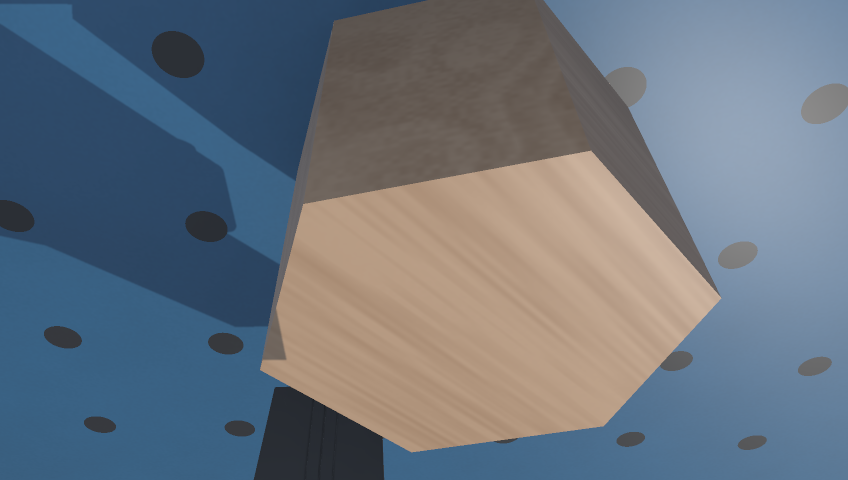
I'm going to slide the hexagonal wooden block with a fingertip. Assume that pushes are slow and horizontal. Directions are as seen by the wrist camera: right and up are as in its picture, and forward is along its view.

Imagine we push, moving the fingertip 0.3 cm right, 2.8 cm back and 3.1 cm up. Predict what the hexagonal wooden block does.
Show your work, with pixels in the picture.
The push goes from [329, 401] to [320, 237].
In the picture, it goes mostly up.
The center of mass is at [467, 221]. Projected to the push's height, it's at [465, 200].
The push's line passes left of the center of mass.
Pushing up, left of the center of mass, turns it clockwise.
Answer: It slides, and turns clockwise by about 20° (seen from above).
